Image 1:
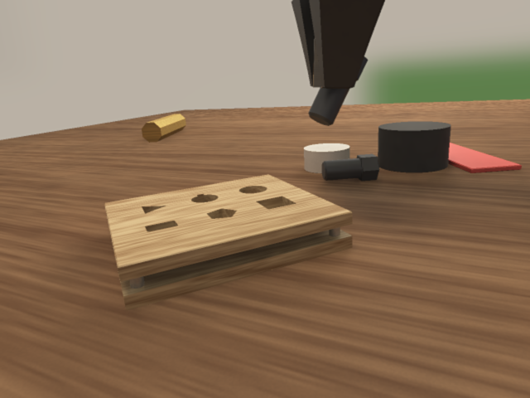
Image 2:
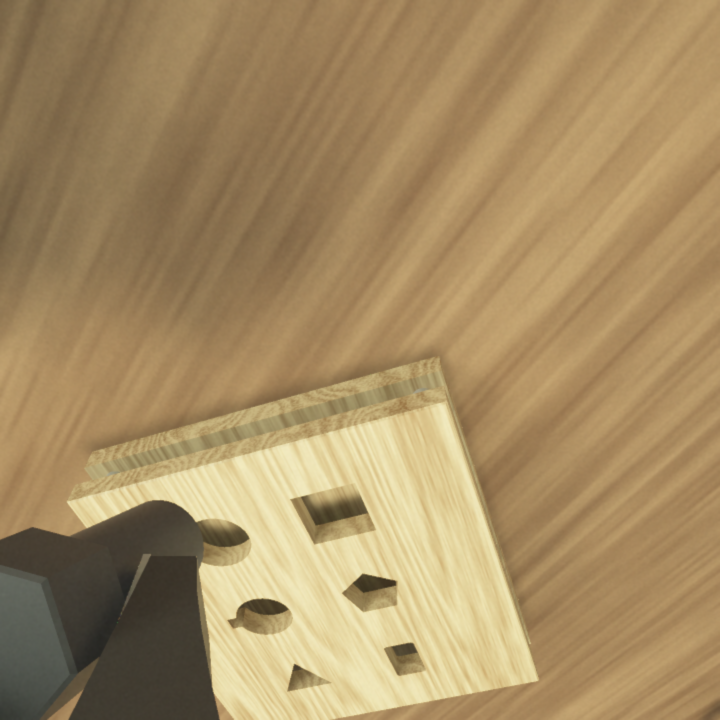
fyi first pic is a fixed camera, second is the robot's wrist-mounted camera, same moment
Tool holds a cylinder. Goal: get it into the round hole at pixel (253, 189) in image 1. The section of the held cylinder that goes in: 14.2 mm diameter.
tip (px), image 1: [319, 120]
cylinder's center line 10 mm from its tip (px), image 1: [327, 103]
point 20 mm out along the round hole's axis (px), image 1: [250, 153]
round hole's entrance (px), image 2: [217, 543]
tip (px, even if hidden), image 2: [164, 543]
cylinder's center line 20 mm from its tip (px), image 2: [89, 588]
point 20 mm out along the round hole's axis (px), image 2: [199, 618]
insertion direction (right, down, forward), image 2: [0.00, -0.54, 0.84]
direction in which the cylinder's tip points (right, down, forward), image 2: [0.19, -0.02, 0.98]
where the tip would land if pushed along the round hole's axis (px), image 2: [207, 410]
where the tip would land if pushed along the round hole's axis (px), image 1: [320, 184]
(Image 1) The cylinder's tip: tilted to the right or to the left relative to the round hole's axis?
left
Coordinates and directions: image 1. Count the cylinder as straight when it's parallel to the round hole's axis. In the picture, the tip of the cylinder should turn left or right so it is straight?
right
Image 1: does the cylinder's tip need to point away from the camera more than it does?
yes
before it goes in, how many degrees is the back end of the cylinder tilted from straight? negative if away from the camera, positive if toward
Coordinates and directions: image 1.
-17°
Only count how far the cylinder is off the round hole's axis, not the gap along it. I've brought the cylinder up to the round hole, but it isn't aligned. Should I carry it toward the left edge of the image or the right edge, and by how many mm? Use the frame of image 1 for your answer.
The left edge, 37.1 mm
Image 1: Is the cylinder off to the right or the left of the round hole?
It's off to the right.
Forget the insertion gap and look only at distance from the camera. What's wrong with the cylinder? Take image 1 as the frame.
Too far from the camera.
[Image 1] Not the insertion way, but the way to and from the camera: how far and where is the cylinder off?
3.3 mm too far from the camera
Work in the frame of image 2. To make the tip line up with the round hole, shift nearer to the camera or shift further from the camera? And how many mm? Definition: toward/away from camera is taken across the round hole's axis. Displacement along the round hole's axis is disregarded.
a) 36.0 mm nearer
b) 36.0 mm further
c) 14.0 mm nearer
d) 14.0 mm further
b
